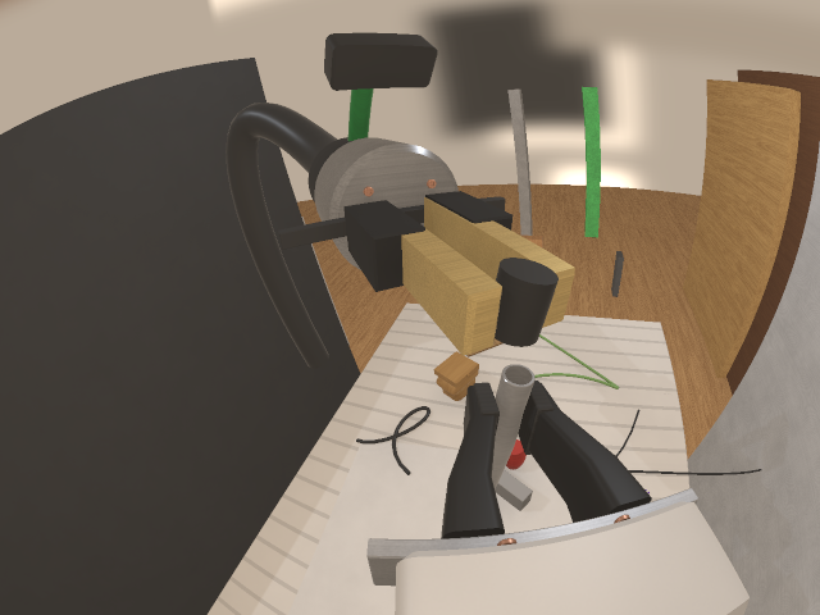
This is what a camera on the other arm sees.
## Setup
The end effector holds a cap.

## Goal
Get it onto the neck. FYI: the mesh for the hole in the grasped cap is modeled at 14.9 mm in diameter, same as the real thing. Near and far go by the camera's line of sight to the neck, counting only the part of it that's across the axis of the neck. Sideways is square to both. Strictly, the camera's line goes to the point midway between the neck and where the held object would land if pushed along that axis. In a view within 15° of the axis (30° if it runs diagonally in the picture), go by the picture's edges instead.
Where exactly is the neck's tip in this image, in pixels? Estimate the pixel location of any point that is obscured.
(518, 375)
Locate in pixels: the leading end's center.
(511, 330)
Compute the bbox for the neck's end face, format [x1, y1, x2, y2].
[502, 363, 535, 387]
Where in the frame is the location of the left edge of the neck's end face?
(502, 370)
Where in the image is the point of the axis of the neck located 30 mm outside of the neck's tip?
(536, 308)
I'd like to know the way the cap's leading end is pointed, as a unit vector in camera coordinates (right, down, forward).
[-0.10, 0.85, 0.51]
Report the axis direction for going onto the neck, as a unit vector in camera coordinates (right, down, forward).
[-0.02, 0.85, 0.52]
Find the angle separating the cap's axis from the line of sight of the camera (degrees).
59.0°
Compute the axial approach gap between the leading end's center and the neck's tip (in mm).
26.9 mm
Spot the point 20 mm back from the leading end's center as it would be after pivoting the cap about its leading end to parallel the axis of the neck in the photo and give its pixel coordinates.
(524, 272)
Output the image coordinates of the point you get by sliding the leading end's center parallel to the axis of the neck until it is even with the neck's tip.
(496, 391)
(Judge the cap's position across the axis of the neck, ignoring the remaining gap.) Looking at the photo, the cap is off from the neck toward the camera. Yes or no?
Yes
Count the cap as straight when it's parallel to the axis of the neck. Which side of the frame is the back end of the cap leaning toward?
Right
